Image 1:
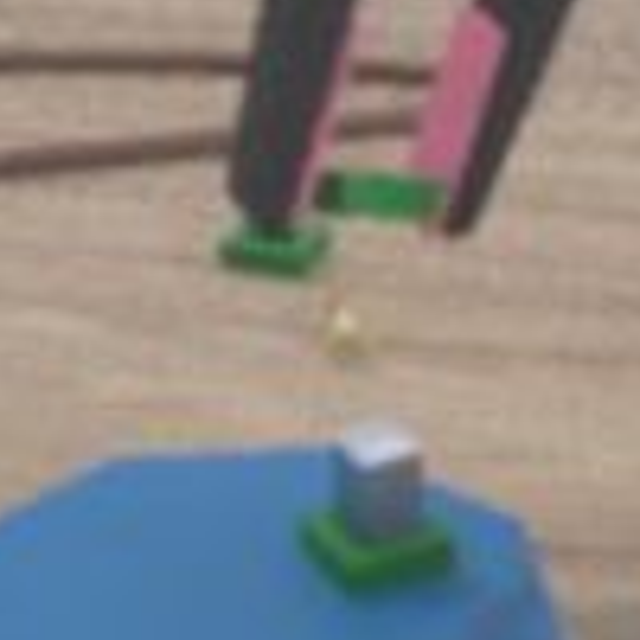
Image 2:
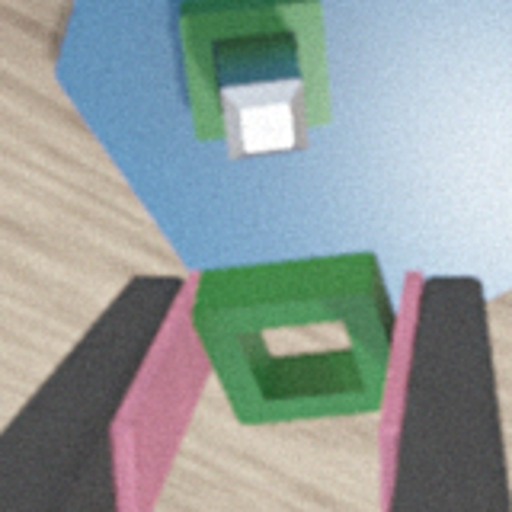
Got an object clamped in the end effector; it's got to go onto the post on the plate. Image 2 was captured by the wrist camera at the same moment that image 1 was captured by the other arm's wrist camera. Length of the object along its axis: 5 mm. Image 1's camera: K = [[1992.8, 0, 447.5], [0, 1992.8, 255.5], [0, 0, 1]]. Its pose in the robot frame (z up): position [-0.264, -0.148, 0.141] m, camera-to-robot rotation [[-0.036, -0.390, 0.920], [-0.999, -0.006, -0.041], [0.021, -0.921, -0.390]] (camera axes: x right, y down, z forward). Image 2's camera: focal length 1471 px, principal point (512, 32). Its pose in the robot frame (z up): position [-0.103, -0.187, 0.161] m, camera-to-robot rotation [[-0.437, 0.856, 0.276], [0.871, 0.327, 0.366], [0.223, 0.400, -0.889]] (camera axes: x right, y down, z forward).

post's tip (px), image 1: (377, 430)
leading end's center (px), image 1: (352, 213)
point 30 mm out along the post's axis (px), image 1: (378, 210)
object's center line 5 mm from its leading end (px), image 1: (355, 172)
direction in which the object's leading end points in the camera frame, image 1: [-0.09, 0.99, 0.07]
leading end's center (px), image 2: (308, 317)
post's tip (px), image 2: (267, 128)
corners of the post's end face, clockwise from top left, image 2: (242, 110), (287, 105), (291, 144), (246, 150)
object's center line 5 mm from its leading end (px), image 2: (302, 361)
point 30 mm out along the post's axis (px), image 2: (293, 286)
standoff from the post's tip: 28 mm
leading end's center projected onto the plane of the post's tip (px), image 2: (282, 165)
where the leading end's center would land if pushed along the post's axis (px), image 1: (351, 417)

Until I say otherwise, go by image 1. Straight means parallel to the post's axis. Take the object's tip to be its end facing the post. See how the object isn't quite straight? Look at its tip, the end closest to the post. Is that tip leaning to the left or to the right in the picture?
Left

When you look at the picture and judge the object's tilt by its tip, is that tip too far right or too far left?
The tip is too far left.

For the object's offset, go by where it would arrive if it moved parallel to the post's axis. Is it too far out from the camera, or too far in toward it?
Too far out from the camera, 4 mm.

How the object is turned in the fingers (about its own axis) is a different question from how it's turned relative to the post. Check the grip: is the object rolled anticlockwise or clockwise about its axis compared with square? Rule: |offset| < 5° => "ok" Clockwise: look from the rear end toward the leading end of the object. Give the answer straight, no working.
anticlockwise

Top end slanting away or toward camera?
away

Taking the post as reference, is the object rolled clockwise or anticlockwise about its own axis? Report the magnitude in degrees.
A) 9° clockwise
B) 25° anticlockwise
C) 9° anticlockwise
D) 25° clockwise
C

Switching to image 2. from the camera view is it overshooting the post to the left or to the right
to the right

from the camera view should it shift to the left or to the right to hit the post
to the left

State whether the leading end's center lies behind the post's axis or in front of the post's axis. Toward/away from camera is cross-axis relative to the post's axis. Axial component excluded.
behind

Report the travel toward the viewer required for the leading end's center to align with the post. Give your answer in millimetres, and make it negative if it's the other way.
5
